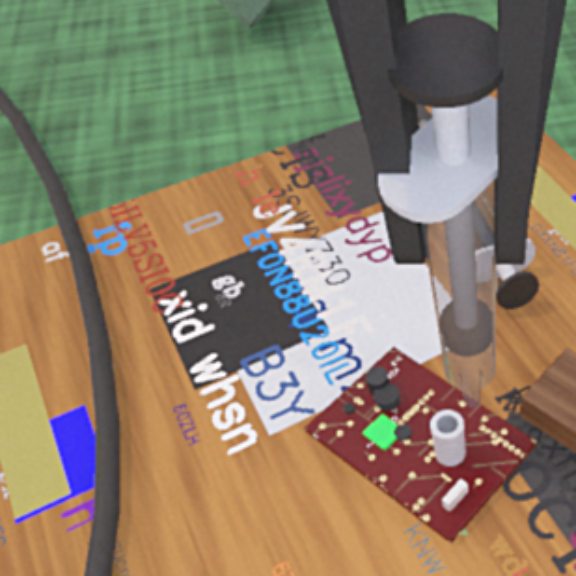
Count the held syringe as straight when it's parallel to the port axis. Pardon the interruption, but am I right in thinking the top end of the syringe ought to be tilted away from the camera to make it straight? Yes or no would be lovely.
Yes
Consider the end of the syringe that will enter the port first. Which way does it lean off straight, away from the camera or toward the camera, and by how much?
Away from the camera, 8°
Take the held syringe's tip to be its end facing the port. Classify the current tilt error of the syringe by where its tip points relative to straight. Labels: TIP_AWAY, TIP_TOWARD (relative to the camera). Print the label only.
TIP_AWAY
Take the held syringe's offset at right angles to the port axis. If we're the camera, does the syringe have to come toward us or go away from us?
toward us
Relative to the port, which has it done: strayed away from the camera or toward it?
away
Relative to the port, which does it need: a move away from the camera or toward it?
toward
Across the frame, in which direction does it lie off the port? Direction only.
right
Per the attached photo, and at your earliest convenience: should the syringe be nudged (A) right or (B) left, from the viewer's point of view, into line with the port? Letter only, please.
B
